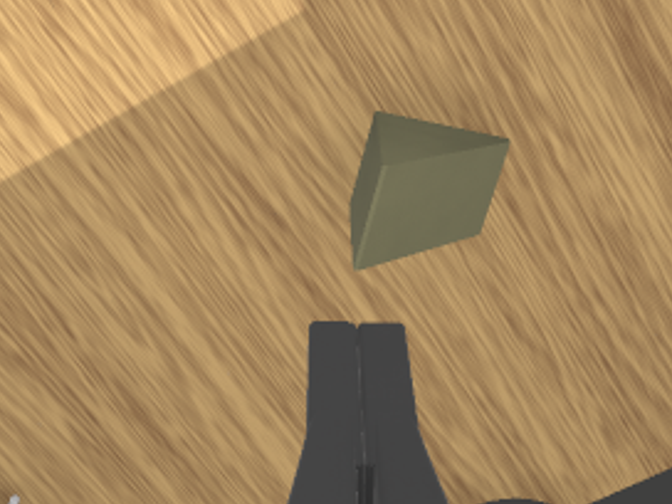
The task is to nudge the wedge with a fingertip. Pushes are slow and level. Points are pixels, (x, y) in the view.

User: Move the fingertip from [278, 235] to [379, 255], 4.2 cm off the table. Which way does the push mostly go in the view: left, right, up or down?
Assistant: right

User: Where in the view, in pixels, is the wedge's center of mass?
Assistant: [412, 187]

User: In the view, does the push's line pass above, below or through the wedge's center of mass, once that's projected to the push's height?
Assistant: Below it

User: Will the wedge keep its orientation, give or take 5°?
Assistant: No
